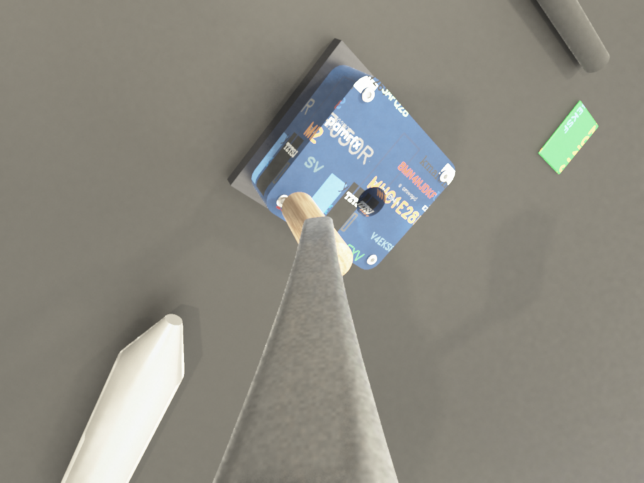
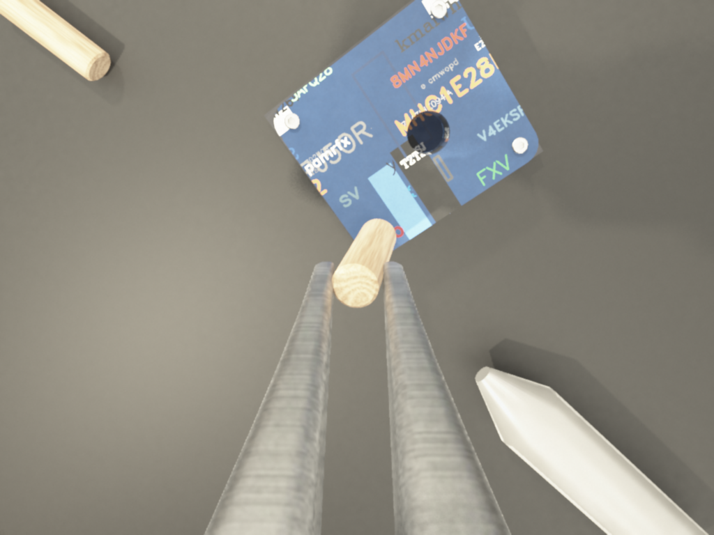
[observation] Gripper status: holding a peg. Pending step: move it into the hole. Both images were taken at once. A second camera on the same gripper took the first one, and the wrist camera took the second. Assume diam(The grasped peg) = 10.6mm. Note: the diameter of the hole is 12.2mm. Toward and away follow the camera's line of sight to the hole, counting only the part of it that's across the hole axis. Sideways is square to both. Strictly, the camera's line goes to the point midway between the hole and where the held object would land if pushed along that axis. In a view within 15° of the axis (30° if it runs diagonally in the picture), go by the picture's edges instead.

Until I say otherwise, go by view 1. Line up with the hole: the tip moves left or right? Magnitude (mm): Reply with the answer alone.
right, 19.2 mm

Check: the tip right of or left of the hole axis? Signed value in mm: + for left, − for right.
+19.2

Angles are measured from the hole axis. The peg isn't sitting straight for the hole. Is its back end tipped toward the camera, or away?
Toward

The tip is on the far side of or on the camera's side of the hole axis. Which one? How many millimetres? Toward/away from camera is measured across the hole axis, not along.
camera's side, 25.5 mm

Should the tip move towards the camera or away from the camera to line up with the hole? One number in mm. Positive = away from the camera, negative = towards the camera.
+25.5

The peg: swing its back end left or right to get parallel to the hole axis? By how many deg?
right, 1°
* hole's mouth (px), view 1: (371, 202)
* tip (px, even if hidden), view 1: (297, 207)
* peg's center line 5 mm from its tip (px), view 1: (301, 213)
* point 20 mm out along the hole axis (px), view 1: (401, 228)
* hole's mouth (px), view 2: (428, 132)
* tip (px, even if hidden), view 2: (378, 235)
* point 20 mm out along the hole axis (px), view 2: (435, 133)
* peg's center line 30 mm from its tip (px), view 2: (360, 274)
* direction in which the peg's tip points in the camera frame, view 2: [0.18, -0.37, 0.91]
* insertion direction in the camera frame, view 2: [0.06, -0.28, 0.96]
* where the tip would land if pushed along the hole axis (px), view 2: (378, 231)
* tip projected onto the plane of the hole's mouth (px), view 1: (290, 198)

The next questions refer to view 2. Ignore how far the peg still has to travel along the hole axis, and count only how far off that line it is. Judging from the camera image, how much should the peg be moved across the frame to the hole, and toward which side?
13.8 mm toward the right

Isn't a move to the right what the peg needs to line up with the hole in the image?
Yes

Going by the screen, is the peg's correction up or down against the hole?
The correction is up on the screen.

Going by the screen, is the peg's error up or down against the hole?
The error is down on the screen.

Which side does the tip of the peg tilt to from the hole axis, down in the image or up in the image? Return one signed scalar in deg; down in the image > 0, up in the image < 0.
-5

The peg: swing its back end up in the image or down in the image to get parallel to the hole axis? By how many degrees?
up, 5°
